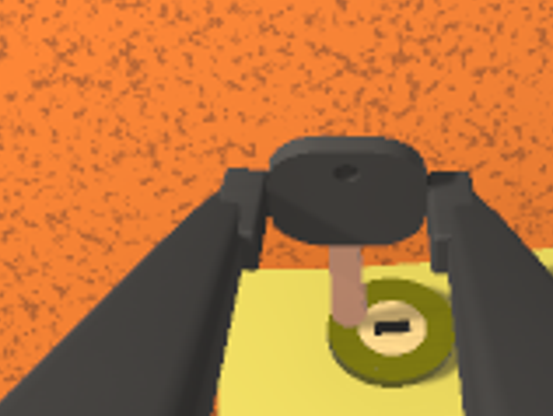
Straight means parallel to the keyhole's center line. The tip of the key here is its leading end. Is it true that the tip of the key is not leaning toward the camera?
No

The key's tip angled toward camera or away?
toward

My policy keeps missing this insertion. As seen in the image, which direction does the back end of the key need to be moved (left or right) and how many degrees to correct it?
Right, 2 degrees

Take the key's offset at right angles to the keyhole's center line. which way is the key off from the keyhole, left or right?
left
